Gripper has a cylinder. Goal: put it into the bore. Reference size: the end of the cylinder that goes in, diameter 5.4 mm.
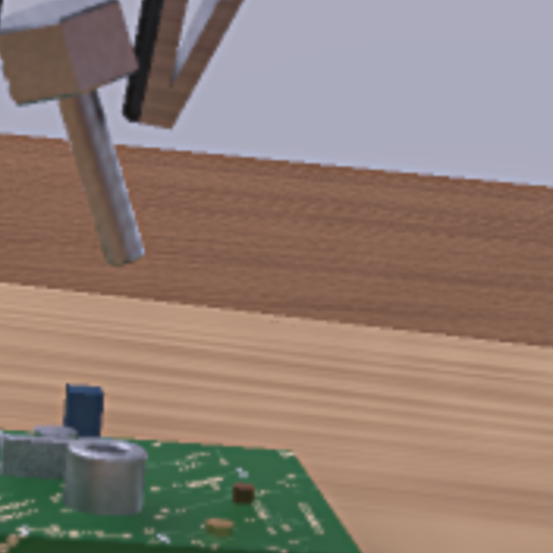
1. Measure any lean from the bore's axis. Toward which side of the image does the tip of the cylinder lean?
Right

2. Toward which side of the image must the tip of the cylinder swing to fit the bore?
Left

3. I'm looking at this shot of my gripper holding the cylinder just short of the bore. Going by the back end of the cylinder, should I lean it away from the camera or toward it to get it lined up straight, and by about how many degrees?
Away from the camera, 4.7°

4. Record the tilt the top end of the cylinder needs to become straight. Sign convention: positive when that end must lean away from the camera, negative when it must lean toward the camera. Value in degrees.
4.7°

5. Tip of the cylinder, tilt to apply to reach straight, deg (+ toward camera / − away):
4.7°
